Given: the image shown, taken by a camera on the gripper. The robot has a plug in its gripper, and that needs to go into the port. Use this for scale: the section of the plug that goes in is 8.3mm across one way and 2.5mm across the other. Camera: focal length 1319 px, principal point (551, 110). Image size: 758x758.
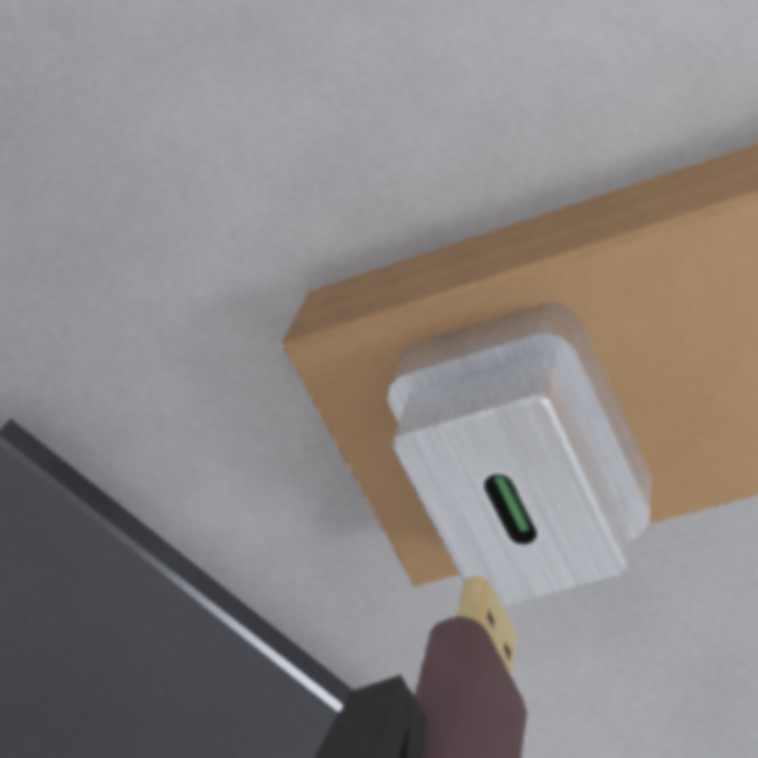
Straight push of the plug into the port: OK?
Yes. It's lined up and straight, so slide it straight in.
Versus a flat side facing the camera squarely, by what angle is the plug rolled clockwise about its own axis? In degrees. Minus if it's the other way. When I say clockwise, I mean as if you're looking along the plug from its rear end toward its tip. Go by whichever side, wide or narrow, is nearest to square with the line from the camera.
-31
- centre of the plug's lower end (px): (490, 610)
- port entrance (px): (510, 509)
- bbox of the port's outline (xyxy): [483, 473, 537, 545]
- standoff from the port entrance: 13.5 mm
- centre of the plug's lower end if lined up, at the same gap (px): (492, 610)
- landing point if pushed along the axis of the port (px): (509, 509)
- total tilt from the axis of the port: 0°
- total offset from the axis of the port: 0.1 mm
